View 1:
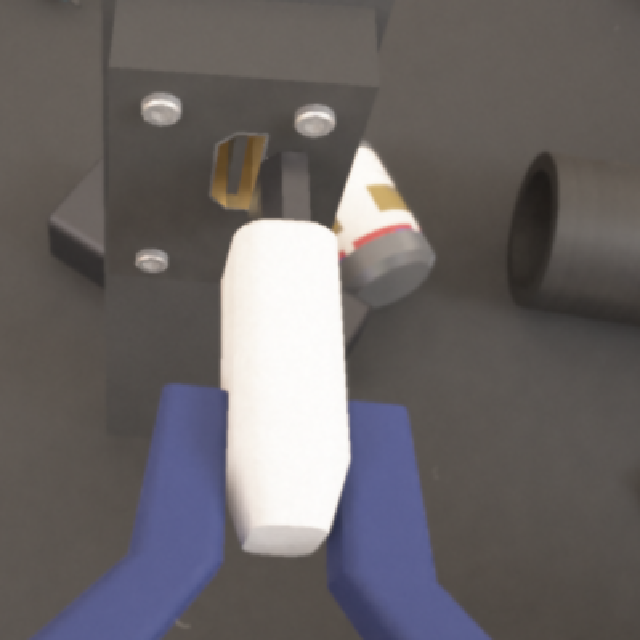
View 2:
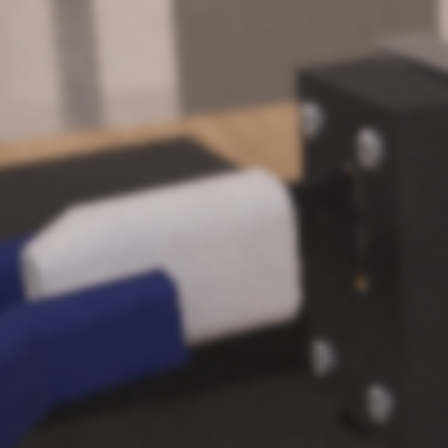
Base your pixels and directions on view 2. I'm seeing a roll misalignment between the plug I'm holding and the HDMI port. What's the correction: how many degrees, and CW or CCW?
2° CCW

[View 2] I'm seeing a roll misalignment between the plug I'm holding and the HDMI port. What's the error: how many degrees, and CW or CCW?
2° CW

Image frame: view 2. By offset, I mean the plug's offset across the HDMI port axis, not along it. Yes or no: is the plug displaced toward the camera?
Yes

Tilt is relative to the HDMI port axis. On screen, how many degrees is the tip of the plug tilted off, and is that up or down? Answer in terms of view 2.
2°, up
